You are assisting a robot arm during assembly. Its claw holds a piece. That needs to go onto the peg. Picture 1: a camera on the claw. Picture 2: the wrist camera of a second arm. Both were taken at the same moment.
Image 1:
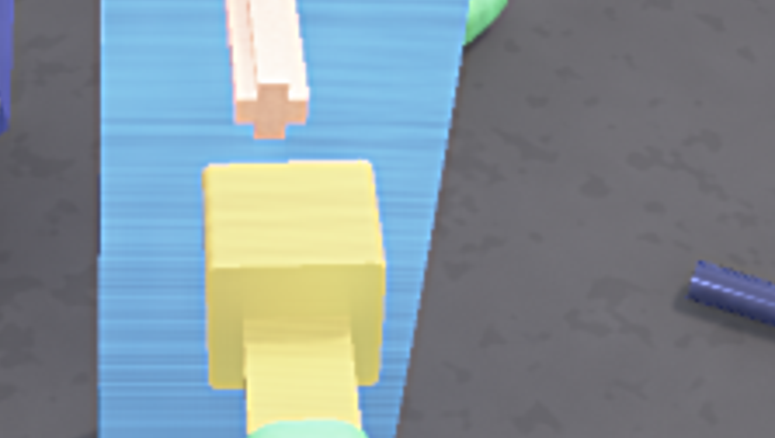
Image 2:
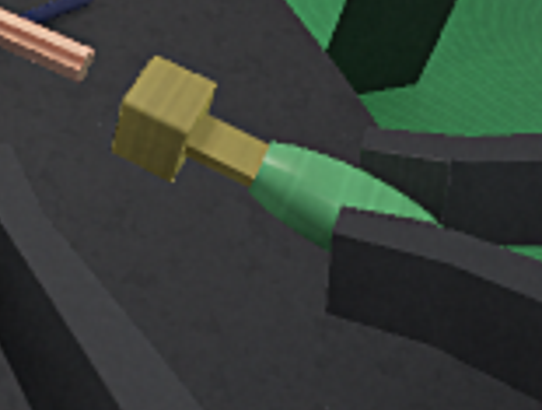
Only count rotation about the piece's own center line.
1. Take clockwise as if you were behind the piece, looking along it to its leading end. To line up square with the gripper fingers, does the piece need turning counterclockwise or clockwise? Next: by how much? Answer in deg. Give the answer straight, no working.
3.7 degrees clockwise
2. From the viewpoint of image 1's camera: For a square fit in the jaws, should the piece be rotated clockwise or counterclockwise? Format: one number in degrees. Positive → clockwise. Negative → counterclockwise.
3.7
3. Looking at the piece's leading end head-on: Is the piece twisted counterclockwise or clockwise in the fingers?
Clockwise
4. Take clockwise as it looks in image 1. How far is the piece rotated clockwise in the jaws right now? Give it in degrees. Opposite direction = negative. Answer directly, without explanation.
-3.7
